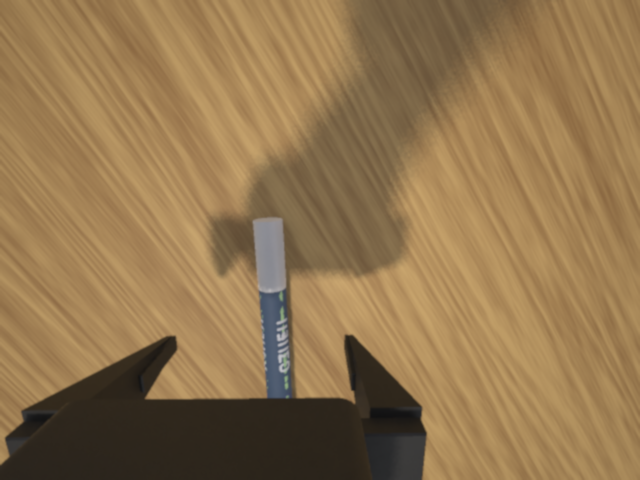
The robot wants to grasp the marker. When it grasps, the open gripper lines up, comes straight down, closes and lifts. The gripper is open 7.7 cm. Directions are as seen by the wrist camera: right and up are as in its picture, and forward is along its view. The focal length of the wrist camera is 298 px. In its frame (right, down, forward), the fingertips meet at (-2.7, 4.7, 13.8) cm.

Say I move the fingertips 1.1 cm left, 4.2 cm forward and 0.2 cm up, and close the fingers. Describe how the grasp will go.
It's held firmly, and lifts cleanly.
